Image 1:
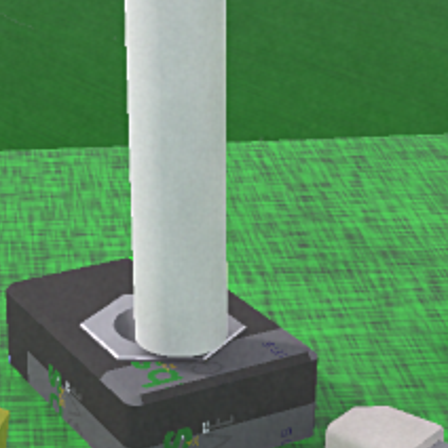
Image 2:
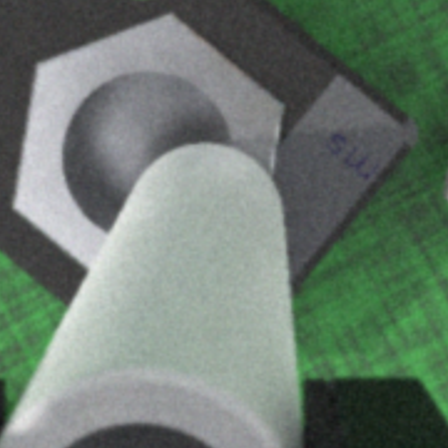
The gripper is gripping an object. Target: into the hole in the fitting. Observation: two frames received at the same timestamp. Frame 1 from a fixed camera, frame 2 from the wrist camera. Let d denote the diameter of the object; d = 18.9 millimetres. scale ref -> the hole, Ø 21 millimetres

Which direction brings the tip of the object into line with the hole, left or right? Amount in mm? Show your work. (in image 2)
Tip at (205, 221), hole at (147, 157)
Gap along the axis ≈ 2.3 mm
Pushed straight in, it lands at (205, 218)
Its miss has a component of 58.1 px right
Scale that way ≈ 8.19 px/mm
Offset = 58.1 / 8.19 = 7.1 mm
Answer: 7.1 mm left
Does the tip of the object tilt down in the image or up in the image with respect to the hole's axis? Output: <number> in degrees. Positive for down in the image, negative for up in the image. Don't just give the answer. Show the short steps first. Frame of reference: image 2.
Tip at (205, 221)
50 mm back along its center line: (184, 323)
If it were straight, that would be at (194, 311)
The difference has a component of 11.5 px down in the image
At about 11.48 px/mm, that's 11.5 / 11.48 = 1.0 mm
Its rear end leans asin(1.0 / 50) = 1° that way, so its tip points up in the image
Answer: -1
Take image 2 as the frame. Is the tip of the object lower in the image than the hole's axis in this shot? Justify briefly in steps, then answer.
Tip at (205, 221), hole at (147, 157)
Gap along the axis ≈ 2.3 mm
Pushed straight in, it lands at (205, 218)
Its miss has a component of 61.7 px down in the image
Scale that way ≈ 8.21 px/mm
Offset = 61.7 / 8.21 = 7.5 mm
Answer: Yes
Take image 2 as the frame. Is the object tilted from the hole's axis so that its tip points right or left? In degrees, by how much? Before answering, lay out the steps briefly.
Tip at (205, 221)
50 mm back along its center line: (184, 323)
If it were straight, that would be at (194, 311)
The difference has a component of 10.0 px left
At about 11.42 px/mm, that's 10.0 / 11.42 = 0.9 mm
Its rear end leans asin(0.9 / 50) = 1° that way, so its tip points right
Answer: 1 degree right
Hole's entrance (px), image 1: (162, 324)
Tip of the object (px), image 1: (180, 335)
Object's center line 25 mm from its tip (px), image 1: (179, 225)
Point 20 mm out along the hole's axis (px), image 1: (162, 238)
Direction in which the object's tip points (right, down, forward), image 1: [0.05, 0.91, 0.41]
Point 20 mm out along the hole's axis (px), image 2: (137, 178)
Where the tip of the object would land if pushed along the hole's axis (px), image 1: (180, 345)
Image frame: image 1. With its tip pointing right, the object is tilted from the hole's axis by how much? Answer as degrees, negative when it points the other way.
1
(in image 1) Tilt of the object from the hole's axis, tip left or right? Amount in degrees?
1 degree right
